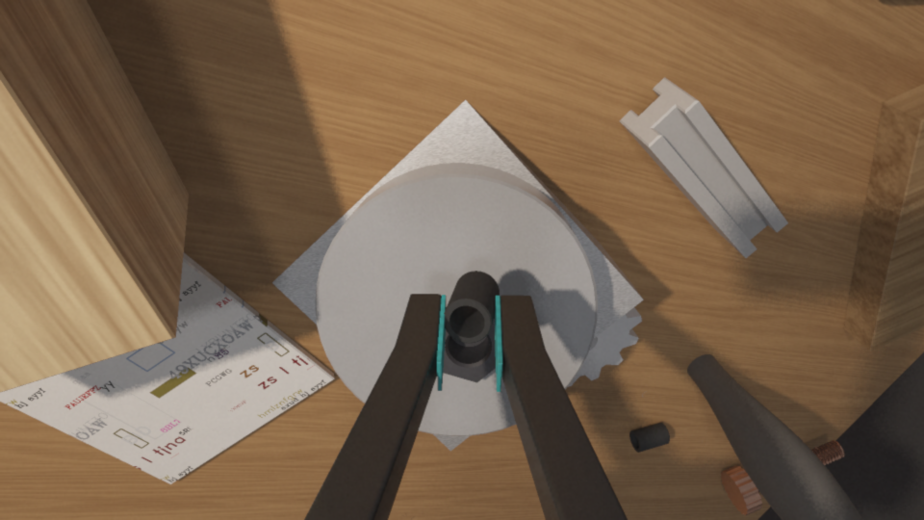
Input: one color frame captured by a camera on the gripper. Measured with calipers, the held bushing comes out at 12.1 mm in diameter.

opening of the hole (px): (468, 346)
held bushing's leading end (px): (477, 291)
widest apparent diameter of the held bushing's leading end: 45 px
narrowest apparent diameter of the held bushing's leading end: 40 px
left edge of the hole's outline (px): (447, 346)
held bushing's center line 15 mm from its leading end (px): (469, 316)
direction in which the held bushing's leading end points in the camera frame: [0.16, -0.36, 0.92]
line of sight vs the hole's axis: 26 deg
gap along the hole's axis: 0.024 m
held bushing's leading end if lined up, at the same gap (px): (467, 382)
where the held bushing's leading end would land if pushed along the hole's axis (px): (476, 264)

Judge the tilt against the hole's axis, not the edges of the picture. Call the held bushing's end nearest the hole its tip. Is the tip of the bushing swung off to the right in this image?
Yes.

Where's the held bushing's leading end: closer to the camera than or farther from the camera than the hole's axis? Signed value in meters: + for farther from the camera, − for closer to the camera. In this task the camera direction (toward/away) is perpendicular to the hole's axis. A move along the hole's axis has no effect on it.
-0.028

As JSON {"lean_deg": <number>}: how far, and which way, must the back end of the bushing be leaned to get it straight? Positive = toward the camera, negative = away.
{"lean_deg": 4}

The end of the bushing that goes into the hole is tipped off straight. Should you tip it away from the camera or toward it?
away
